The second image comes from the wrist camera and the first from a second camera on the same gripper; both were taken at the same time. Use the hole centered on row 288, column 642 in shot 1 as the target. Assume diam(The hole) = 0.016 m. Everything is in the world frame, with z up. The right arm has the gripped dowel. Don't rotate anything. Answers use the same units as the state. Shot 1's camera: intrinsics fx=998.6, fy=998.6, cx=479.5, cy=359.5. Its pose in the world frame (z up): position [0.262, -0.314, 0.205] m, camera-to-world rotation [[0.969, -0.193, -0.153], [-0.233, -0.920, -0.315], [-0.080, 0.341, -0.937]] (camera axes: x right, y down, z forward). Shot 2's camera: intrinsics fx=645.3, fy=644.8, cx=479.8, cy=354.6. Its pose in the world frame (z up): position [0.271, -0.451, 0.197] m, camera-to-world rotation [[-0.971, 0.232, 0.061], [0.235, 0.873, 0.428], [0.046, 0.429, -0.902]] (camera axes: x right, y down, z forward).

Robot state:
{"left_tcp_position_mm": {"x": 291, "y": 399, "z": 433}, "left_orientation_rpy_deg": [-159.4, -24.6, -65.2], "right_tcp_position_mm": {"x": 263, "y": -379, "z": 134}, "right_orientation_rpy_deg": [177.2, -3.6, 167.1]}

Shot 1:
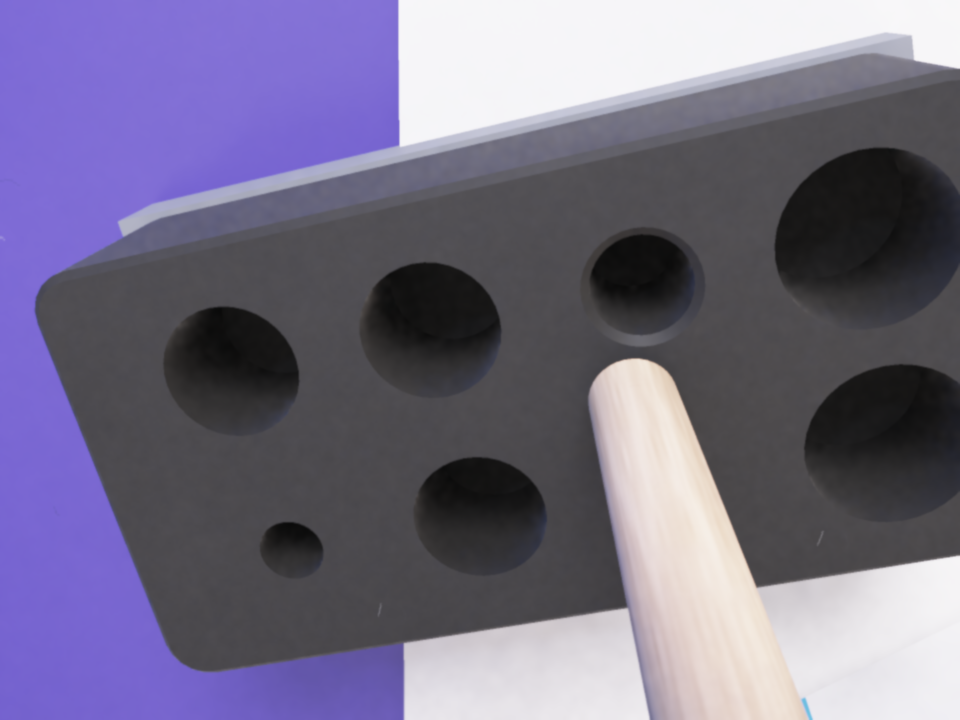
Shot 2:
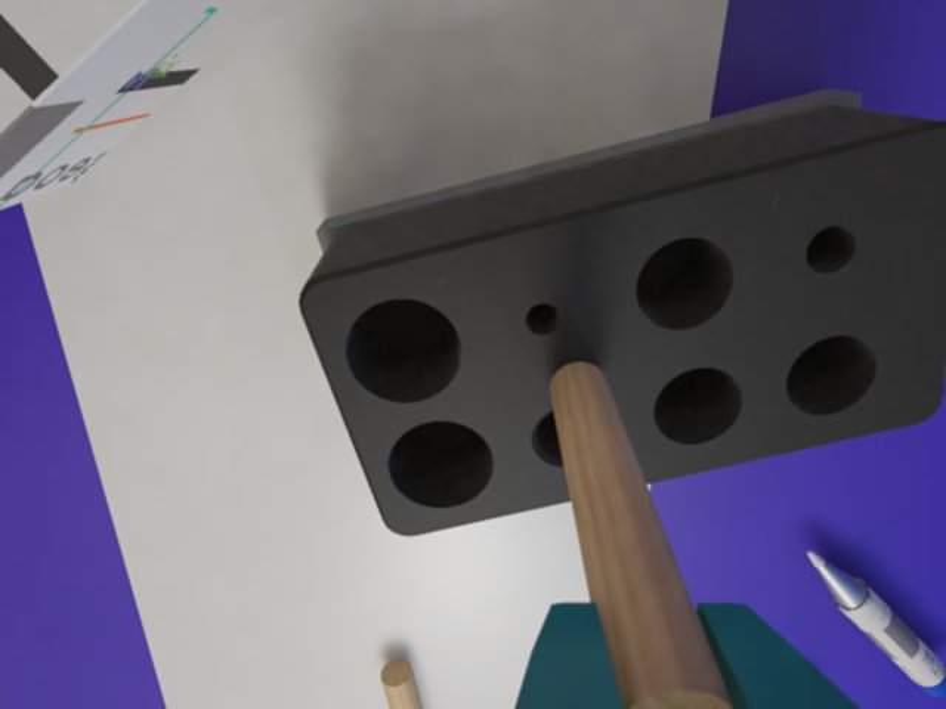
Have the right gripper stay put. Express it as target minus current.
{"x": 0, "y": 0, "z": 0}
